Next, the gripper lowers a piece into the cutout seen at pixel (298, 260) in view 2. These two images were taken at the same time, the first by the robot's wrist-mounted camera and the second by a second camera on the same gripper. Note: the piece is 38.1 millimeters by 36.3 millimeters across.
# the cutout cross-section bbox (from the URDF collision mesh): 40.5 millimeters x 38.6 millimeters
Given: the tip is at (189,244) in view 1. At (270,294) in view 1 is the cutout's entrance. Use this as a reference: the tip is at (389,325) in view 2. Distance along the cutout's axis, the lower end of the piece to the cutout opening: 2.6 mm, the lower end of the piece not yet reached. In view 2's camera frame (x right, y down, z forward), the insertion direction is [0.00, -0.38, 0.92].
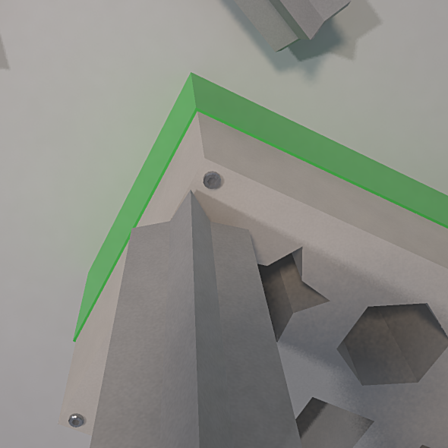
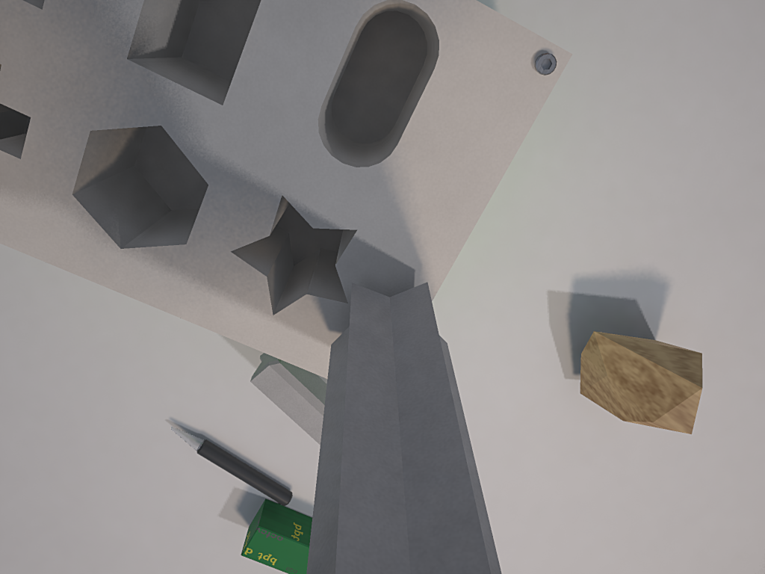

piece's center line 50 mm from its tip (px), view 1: (192,336)
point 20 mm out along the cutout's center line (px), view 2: (288,284)
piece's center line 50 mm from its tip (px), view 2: (396,427)
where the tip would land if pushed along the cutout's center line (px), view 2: (389,322)
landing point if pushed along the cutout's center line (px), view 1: (189,240)

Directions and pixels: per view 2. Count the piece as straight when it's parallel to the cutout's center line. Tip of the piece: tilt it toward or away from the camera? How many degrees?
Away, 3°

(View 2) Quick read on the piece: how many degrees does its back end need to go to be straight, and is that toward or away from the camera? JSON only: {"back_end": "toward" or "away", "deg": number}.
{"back_end": "toward", "deg": 3}

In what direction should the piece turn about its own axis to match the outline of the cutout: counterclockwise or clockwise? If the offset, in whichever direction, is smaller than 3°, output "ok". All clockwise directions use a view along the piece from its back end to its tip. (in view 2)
clockwise

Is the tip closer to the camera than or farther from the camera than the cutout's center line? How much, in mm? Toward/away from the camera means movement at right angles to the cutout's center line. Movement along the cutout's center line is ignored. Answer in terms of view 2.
farther, 16.4 mm

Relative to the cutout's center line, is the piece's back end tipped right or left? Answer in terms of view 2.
right

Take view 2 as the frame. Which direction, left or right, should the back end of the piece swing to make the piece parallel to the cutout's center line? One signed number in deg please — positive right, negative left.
-2
